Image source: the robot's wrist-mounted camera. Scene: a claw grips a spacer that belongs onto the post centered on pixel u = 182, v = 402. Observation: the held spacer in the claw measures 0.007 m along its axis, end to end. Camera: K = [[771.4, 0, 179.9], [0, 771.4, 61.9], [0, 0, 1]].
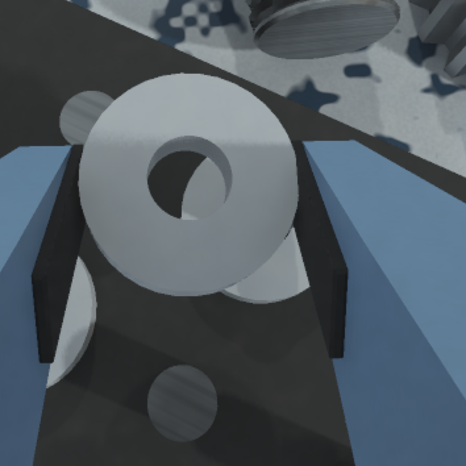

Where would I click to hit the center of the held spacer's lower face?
(185, 189)

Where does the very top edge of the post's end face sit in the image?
(182, 365)

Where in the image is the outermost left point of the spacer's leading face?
(82, 188)

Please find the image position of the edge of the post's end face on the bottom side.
(182, 441)

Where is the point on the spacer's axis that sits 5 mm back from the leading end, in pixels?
(188, 180)

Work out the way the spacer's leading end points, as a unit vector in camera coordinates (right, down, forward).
[-0.05, 0.36, 0.93]

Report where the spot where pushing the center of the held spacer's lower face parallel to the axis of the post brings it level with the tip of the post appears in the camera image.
(185, 212)

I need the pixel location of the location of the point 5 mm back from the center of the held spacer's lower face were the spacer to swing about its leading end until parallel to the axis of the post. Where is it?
(186, 180)

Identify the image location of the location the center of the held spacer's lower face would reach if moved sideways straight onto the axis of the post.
(182, 411)

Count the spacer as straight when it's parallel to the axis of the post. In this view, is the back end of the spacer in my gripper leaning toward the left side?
No

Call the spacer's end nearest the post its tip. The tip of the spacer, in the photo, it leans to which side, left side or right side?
left

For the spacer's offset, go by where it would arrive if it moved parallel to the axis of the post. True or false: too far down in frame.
False

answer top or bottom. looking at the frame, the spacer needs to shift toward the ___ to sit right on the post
bottom

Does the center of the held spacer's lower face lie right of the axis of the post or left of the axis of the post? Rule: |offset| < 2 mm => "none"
none

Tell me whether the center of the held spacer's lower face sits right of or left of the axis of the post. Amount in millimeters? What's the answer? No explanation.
Right, 0.4 mm

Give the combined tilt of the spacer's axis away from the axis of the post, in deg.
3 degrees
